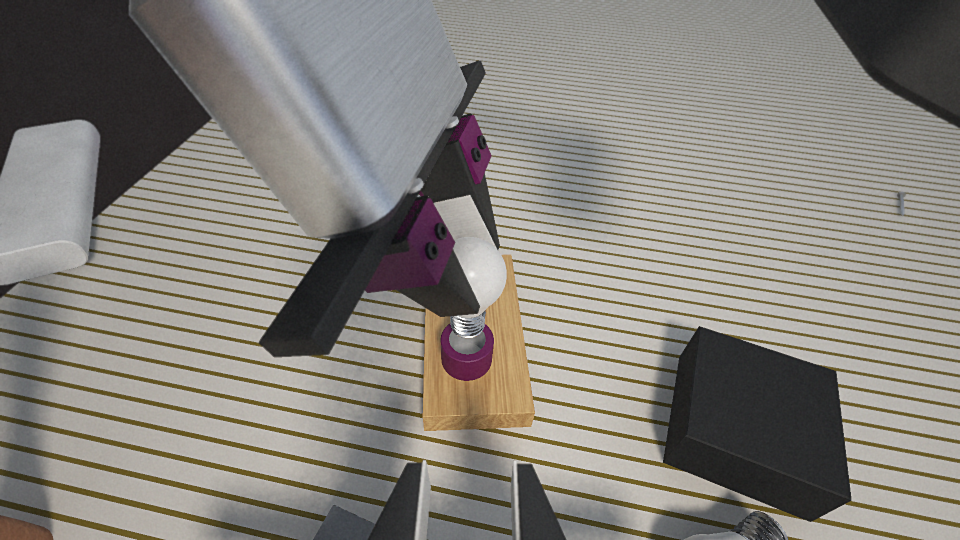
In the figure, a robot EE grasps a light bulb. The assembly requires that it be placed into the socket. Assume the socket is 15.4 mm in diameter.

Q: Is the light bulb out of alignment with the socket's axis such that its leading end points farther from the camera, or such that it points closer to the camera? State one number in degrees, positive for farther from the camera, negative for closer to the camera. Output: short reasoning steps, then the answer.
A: If it were straight, the light bulb would be seen about 37° from end-on
It's seen about 37° from end-on
Its back end leans 37 - 37 = 0°
Answer: 0
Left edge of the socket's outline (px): (449, 338)
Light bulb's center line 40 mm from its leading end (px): (469, 255)
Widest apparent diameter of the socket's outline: 36 px
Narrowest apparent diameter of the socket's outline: 30 px
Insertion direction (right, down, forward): [-0.04, 0.68, 0.73]
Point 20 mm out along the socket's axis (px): (468, 309)
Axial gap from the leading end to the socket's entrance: 10.1 mm
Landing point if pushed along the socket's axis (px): (467, 339)
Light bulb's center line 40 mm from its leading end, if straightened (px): (469, 254)
